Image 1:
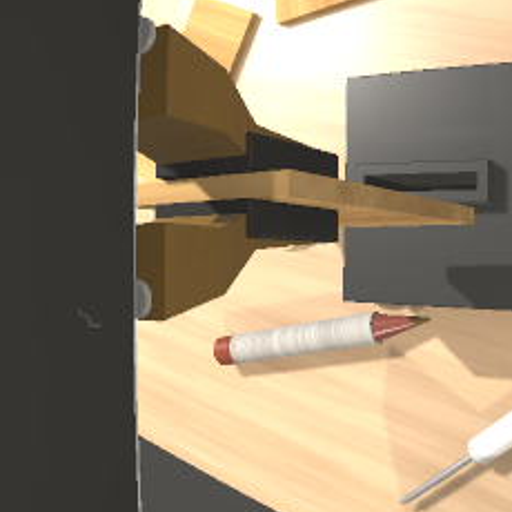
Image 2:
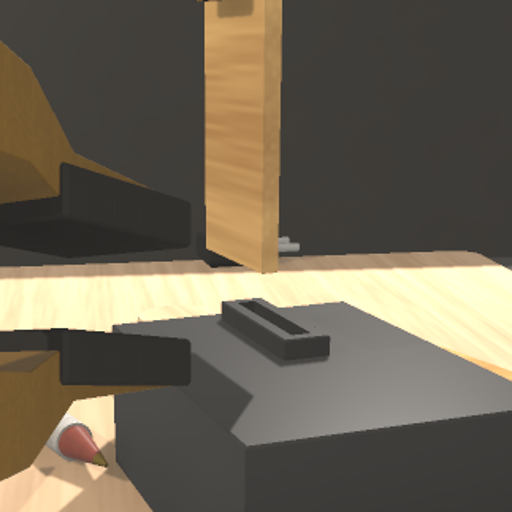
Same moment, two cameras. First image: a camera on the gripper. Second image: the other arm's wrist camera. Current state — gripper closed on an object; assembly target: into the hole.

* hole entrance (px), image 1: (418, 182)
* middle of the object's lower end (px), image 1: (412, 217)
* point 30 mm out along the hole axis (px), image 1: (373, 170)
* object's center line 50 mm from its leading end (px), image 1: (318, 204)
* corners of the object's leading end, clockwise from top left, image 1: (354, 212), (474, 207), (474, 224), (355, 227)
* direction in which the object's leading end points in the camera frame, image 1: [0.55, 0.00, 0.83]
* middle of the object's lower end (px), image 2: (239, 260)
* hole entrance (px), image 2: (271, 317)
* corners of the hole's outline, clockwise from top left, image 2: (236, 302), (254, 300), (311, 333), (291, 335)
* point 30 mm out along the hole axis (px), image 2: (274, 204)
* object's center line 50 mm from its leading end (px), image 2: (240, 52)
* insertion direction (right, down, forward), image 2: [0.03, 0.95, 0.32]
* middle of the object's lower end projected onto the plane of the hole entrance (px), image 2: (239, 326)
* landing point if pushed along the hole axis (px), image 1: (436, 221)
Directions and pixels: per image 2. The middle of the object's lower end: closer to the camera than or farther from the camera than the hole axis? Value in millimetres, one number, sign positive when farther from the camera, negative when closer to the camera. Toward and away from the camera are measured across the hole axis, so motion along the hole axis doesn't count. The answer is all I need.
-10
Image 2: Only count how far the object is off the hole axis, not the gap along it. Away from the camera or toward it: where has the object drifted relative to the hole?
Toward it
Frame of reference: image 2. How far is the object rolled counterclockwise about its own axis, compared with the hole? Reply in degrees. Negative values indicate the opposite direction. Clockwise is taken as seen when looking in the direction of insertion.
1.7
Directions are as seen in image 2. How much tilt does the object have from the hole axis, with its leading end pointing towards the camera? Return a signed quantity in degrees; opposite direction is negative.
-0.1
